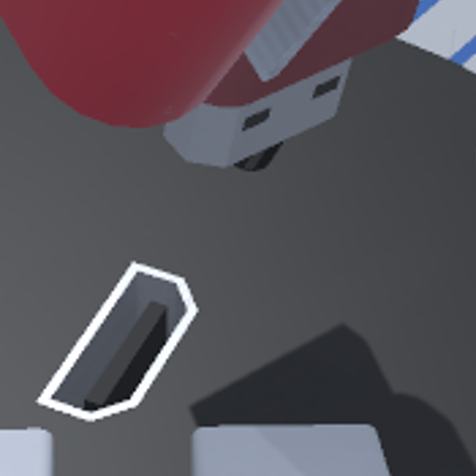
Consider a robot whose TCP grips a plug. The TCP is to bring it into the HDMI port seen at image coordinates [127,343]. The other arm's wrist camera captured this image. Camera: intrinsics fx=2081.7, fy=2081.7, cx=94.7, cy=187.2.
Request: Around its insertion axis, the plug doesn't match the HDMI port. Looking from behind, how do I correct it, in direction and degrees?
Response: Counter-clockwise by 29°
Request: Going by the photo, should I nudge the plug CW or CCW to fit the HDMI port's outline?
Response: Nudge it 29° CCW.
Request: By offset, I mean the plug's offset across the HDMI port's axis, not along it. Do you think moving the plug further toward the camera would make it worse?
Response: No
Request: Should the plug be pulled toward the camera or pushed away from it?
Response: pulled
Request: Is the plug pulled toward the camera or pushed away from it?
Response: pushed
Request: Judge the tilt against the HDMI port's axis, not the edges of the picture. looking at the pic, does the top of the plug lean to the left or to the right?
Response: right
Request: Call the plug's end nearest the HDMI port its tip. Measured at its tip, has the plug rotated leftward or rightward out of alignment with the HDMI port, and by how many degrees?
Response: Leftward, 8°
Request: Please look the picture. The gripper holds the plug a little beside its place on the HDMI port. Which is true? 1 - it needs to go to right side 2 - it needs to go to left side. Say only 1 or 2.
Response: 2
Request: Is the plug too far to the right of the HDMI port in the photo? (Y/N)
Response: Y
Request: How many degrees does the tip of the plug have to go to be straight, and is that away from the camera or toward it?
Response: 9°, toward the camera
